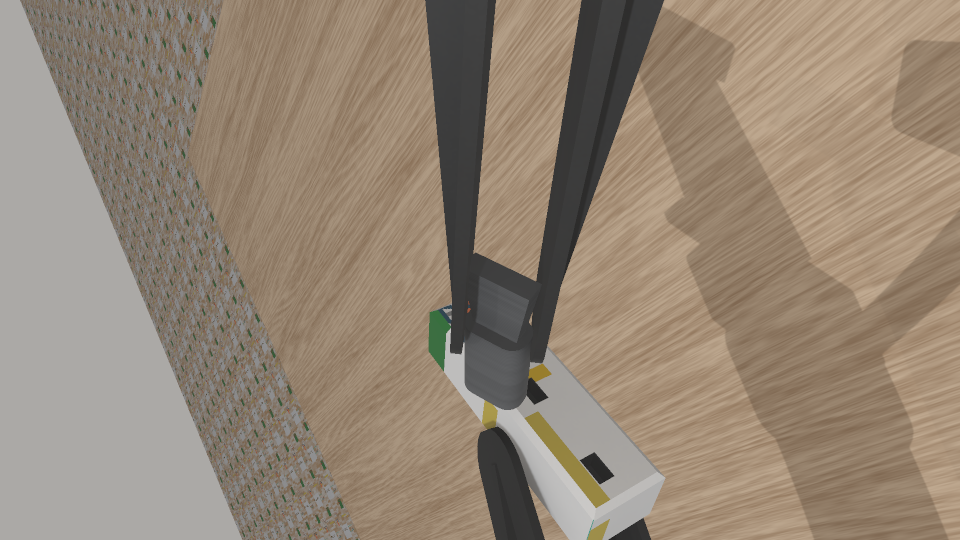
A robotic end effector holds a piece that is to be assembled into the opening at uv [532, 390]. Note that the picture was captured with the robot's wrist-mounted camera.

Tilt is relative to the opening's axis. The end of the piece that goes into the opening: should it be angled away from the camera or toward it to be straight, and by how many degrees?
Toward the camera, 5°

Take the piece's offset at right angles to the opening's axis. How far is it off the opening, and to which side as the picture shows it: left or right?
7.9 mm to the left

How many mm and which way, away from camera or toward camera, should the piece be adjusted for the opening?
6.1 mm away from the camera.

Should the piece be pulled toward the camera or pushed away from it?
pushed

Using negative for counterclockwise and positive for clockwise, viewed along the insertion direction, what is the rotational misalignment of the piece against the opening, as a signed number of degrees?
-24°

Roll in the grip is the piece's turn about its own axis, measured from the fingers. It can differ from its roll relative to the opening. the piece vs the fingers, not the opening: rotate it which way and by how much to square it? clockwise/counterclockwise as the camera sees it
counterclockwise, 28°

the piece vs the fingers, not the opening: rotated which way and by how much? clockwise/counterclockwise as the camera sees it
clockwise, 28°

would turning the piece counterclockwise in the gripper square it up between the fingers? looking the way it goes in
yes

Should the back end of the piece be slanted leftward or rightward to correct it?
It should be slanted rightward.
